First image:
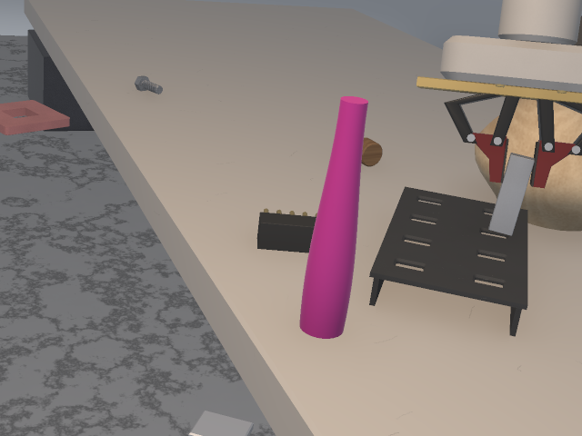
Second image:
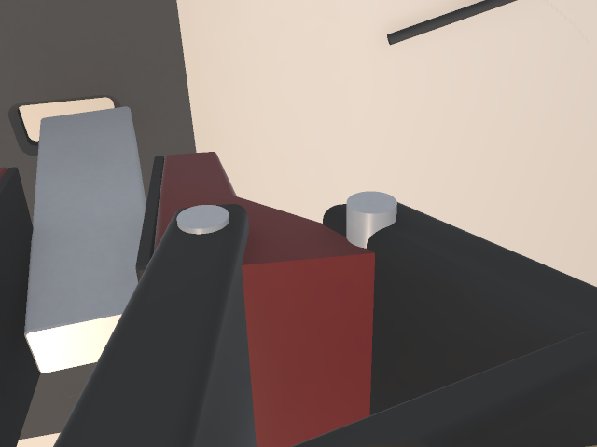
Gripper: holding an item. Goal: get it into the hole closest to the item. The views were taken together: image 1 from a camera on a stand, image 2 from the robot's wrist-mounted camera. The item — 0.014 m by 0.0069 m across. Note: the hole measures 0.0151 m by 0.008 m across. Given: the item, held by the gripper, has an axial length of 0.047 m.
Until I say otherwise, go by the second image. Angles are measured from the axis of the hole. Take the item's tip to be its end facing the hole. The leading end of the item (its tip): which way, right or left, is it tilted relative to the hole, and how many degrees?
Left, 3°
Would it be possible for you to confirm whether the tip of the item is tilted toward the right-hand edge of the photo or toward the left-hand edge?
It is tilted toward the left-hand edge.
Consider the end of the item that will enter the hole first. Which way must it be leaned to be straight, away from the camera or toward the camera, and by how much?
Toward the camera, 6°
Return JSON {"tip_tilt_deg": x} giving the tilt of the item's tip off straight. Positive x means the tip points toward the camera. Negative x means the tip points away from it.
{"tip_tilt_deg": -6}
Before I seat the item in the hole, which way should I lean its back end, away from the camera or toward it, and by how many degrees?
Away from the camera, by 6 degrees.
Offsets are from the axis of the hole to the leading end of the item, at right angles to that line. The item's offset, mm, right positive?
3.2 mm
